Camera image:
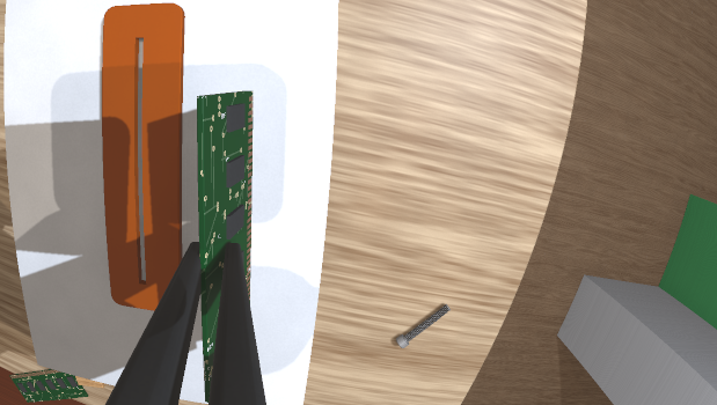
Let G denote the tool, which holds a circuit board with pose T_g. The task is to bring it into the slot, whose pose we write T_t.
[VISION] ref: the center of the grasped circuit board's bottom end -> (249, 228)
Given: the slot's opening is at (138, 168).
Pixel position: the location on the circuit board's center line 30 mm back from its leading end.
(209, 269)
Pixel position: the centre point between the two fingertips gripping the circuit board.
(215, 257)
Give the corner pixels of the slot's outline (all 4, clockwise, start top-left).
(135, 40), (143, 40), (146, 282), (138, 281)
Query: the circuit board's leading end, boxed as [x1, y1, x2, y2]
[245, 97, 253, 336]
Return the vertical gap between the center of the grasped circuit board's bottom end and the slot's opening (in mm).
5 mm
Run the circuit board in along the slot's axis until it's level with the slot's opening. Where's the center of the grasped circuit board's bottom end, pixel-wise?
(251, 223)
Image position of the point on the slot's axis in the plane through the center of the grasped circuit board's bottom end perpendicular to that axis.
(132, 171)
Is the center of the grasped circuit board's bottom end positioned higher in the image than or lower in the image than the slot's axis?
Lower
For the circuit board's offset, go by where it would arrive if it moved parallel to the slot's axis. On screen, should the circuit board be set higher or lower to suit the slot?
higher
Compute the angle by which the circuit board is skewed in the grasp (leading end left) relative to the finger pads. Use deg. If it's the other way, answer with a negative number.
-19.6
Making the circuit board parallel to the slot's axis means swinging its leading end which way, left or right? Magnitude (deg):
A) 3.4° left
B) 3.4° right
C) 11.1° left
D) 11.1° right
C
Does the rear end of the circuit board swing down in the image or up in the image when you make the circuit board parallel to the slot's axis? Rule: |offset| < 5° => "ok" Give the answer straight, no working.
ok
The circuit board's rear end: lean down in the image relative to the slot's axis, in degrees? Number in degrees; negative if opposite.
+1.2
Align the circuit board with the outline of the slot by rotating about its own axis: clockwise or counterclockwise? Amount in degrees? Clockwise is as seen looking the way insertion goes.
Clockwise, 1.1°
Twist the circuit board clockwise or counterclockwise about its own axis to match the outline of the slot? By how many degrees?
Clockwise, 1.1°
